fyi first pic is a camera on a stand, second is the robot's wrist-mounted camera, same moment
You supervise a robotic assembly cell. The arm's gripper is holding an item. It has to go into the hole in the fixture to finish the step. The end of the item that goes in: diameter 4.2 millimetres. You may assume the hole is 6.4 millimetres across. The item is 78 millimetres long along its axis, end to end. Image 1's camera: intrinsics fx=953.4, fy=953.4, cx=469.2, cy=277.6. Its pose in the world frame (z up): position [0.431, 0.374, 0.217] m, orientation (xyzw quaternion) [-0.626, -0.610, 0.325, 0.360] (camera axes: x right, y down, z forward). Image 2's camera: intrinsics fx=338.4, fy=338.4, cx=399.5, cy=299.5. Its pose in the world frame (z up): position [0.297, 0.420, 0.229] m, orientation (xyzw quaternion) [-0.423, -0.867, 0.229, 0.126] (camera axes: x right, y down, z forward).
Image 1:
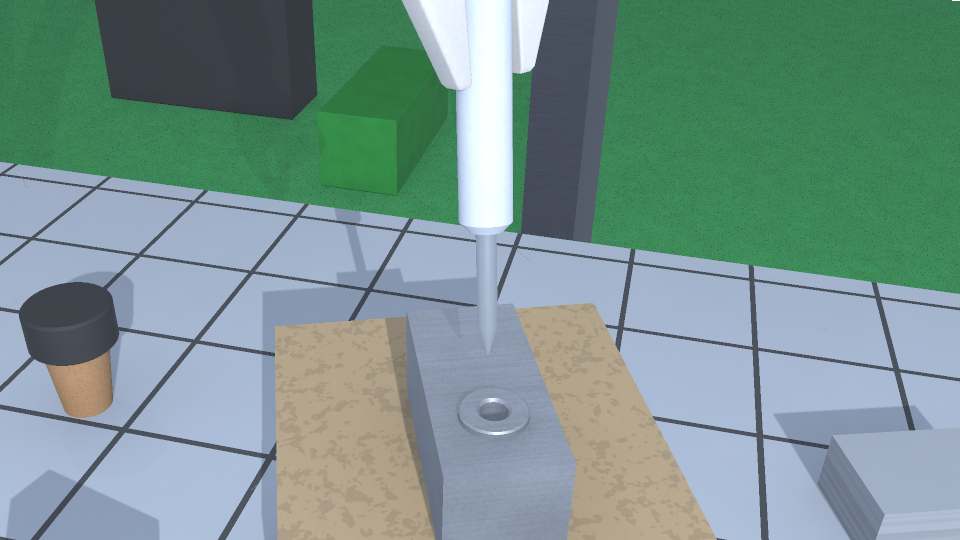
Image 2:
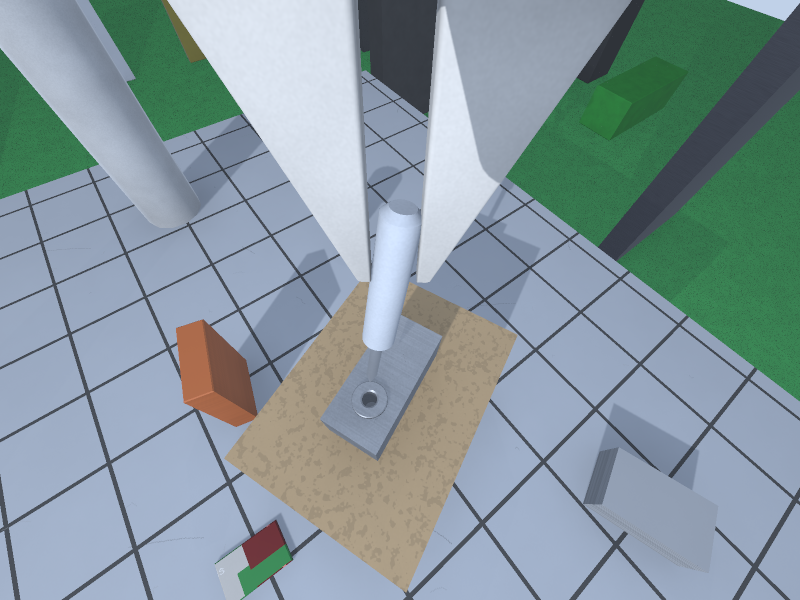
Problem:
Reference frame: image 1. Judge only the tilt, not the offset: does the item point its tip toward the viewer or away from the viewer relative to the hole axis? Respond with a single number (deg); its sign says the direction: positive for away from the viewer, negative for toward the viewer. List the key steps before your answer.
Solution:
If it were straight, the item would be seen about 54° from end-on
It's seen about 69° from end-on
Its top leans 69 - 54 = 15° away from the viewer, so its tip points toward the viewer
=> -15

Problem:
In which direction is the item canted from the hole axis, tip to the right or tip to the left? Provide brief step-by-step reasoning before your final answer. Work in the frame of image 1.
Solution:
Tip at (487, 353)
50 mm back along its center line: (484, 112)
If it were straight, that would be at (499, 131)
The difference has a component of 17.2 px to the left
At about 5.33 px/mm, that's 17.2 / 5.33 = 3.2 mm
Its top leans asin(3.2 / 50) = 4° that way, so its tip points to the right
=> right

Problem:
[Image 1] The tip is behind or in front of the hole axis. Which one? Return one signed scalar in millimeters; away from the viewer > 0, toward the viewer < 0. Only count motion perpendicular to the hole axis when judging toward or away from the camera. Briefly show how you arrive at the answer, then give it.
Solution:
Image 1: tip at (487, 353), hole at (494, 409)
Image 2: tip at (370, 381), hole at (369, 398)
Let g be the gap along the axis, d the offset away from image 1's camera, and s the offset to the right in image 1
s ≈ -2.0 mm
In image 1 it looks 11.4 mm out along the axis: 0.77 g + 0.64 d = 11.4
In image 2 it looks 1.6 mm across the axis (right is positive): 0.84 d + 0.54 s = 1.6
Solving: g = 12.2 mm, d = 3.2 mm
=> 3.2

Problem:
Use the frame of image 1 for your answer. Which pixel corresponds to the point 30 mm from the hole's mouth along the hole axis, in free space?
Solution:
(501, 290)

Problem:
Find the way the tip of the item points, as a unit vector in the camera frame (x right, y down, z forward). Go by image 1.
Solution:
[0.02, 0.96, 0.28]

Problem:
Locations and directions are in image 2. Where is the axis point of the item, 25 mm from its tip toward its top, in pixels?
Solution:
(377, 343)

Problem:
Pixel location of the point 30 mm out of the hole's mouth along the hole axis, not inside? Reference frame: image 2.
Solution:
(364, 376)

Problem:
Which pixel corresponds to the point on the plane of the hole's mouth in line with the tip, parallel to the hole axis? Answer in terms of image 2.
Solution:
(371, 390)

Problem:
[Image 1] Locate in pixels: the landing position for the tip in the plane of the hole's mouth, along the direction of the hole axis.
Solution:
(485, 399)
